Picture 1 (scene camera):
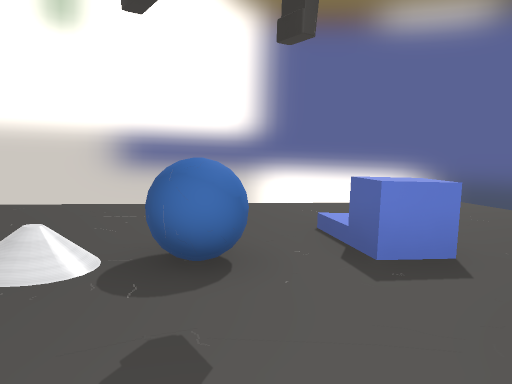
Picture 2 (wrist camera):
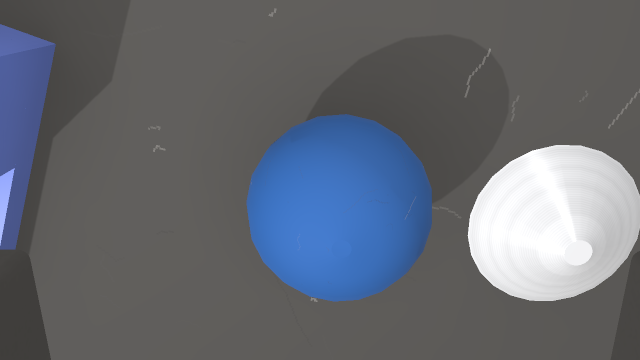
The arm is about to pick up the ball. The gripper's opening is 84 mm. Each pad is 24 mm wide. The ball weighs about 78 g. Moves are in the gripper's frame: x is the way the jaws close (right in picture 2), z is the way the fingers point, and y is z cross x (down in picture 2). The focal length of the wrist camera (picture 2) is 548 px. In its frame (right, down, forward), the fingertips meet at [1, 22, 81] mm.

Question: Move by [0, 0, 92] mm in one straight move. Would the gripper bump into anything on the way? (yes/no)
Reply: no

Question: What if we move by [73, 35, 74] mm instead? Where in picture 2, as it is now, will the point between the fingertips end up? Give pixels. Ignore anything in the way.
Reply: [575, 283]

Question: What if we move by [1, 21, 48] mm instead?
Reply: [331, 285]
